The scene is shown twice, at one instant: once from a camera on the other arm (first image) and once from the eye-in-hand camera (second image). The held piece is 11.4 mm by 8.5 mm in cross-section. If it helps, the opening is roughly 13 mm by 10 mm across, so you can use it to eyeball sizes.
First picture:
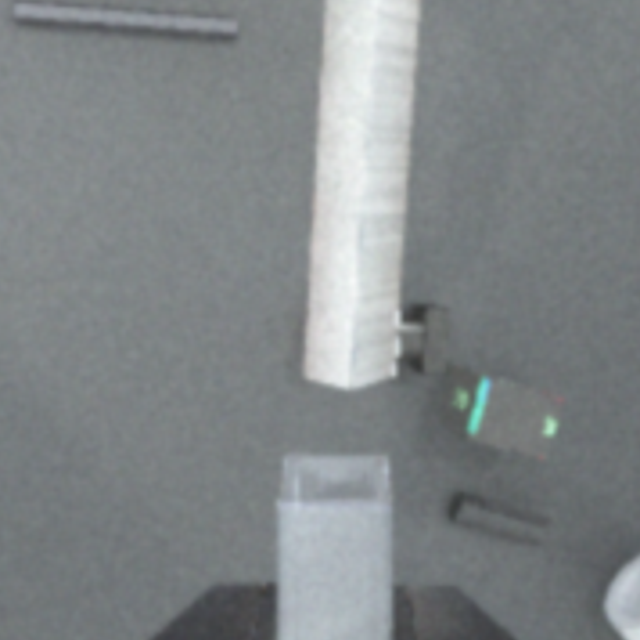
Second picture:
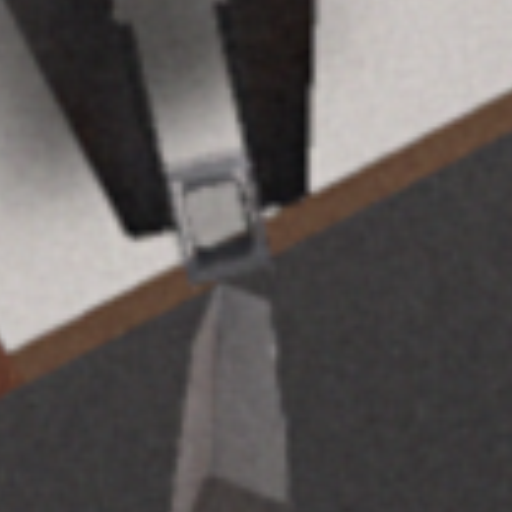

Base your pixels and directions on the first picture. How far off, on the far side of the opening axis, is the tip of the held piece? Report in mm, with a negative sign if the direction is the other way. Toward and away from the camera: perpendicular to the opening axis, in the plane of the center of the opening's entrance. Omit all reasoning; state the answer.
14
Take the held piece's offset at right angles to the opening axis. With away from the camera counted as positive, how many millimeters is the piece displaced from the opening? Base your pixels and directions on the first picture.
14 mm
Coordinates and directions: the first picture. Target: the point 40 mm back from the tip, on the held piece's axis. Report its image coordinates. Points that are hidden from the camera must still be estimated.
(367, 81)
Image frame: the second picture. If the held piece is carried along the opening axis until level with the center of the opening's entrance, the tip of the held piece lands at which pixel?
(229, 317)
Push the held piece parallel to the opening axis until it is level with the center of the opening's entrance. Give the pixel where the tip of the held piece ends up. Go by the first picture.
(348, 438)
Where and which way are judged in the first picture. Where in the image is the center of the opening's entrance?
(335, 477)
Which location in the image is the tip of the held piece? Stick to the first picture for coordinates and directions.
(349, 375)
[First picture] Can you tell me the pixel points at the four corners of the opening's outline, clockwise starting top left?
(297, 458), (373, 458), (377, 499), (293, 498)
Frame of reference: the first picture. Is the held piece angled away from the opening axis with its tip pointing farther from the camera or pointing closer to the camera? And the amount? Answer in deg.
closer, 3 degrees
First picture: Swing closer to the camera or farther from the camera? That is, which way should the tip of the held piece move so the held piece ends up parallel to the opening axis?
farther
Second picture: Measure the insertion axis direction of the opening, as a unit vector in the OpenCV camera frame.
[-0.03, 0.01, 1.00]
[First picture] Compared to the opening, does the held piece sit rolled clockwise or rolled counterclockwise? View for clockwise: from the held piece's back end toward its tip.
clockwise
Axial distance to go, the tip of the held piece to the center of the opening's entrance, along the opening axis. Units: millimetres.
9 mm
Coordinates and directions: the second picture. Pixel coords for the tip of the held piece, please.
(231, 326)
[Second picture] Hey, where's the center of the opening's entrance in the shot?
(220, 227)
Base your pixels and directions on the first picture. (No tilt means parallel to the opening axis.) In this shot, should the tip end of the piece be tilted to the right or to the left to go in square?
It should be tilted to the right.
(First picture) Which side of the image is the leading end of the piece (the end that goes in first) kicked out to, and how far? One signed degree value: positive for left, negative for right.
3°
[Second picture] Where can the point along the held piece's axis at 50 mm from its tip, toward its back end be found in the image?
(229, 424)
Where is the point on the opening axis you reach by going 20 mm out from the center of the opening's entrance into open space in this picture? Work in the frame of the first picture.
(336, 323)
